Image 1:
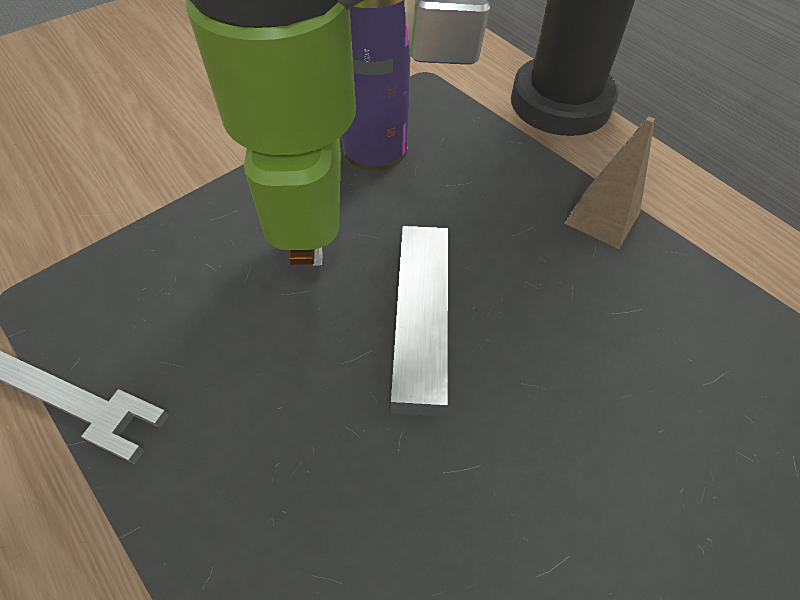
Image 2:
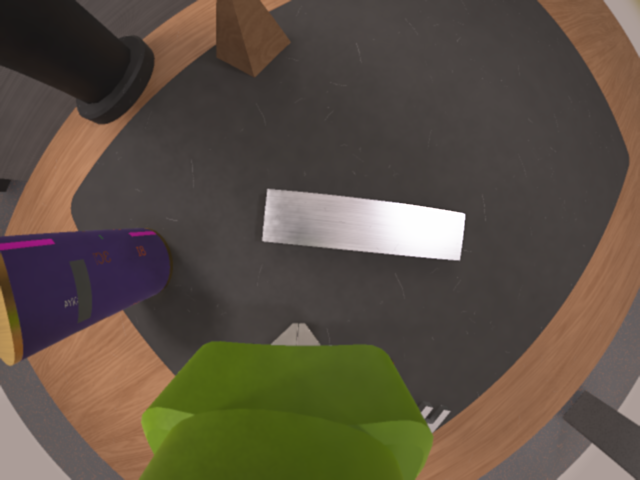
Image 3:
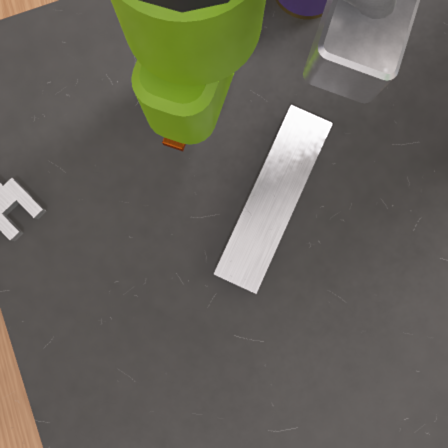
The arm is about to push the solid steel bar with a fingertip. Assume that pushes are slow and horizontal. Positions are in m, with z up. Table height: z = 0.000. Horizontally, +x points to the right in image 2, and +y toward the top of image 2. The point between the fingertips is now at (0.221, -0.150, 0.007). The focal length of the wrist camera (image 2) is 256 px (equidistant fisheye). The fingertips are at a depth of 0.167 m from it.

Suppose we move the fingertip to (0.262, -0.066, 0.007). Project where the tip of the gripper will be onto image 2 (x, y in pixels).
(360, 201)

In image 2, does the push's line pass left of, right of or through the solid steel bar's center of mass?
Left of it

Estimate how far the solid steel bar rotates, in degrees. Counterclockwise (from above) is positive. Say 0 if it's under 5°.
-23

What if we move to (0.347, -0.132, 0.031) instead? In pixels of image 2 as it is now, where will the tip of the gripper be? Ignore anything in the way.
(485, 302)
